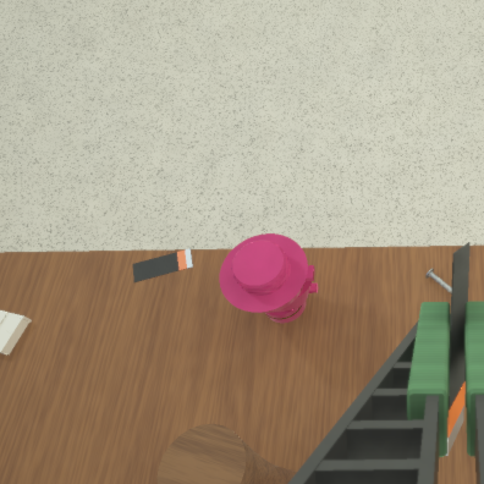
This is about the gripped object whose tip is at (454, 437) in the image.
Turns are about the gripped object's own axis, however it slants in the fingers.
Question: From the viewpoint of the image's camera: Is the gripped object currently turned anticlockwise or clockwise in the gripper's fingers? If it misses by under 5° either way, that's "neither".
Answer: Clockwise
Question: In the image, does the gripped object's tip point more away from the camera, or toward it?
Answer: Away
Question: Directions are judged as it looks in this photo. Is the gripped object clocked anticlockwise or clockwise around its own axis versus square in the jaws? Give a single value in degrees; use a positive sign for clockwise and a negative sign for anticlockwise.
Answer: 12.2
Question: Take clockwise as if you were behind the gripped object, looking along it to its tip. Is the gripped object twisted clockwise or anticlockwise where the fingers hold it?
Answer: Clockwise
